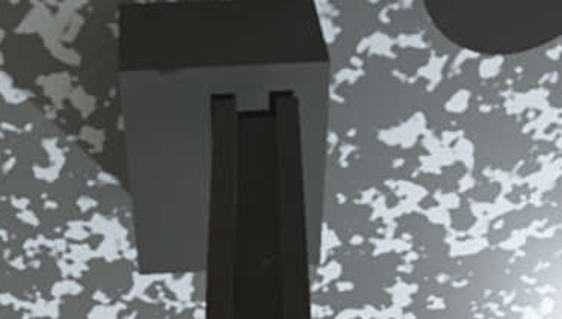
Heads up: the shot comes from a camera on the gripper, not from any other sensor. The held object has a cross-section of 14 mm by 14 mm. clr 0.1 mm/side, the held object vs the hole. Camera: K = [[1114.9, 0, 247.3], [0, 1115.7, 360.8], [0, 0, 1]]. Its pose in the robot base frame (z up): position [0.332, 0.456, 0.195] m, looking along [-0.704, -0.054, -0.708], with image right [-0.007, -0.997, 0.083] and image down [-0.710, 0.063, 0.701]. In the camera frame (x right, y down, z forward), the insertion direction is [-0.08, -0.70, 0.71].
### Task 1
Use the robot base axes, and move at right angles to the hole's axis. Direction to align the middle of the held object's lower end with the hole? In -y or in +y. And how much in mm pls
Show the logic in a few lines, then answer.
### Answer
Move right ≈ -0.9 mm, along [0.13, -0.99, 0.00]
Move away from the camera ≈ 5.1 mm, along [-0.99, -0.13, 0.00]
y: -0.9 × -0.99 + 5.1 × -0.13 = 0.2 mm
Final answer: +y, 0.2 mm
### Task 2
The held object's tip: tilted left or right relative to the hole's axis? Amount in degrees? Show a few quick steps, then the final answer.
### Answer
Tip at (258,135)
30 mm back along its center line: (259,245)
If it were straight, that would be at (275,246)
The difference has a component of 16.4 px left
At about 6.64 px/mm, that's 16.4 / 6.64 = 2.5 mm
Its back end leans asin(2.5 / 30) = 5° that way, so its tip points right
Final answer: right, 5 degrees
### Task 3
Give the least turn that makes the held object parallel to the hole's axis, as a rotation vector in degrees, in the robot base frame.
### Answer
[5, 0, 0]
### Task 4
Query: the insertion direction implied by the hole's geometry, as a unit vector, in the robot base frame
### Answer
[0.00, 0.00, -1.00]
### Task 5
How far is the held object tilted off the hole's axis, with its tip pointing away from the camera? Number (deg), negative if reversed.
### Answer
1
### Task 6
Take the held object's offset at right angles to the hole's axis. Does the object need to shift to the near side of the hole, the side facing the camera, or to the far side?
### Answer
far
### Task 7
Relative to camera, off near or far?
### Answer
Near
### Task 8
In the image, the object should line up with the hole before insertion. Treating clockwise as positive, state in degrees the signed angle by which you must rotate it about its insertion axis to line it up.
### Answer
+3°
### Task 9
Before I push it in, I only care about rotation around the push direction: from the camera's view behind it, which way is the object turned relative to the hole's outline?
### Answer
Counterclockwise
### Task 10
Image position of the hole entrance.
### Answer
(251,128)
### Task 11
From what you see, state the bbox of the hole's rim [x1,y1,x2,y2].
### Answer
[210, 92, 291, 163]
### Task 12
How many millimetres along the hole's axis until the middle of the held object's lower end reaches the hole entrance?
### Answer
10.0 mm
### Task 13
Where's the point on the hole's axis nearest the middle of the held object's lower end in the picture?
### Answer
(256,160)
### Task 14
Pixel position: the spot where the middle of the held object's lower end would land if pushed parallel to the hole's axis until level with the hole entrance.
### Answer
(252,103)
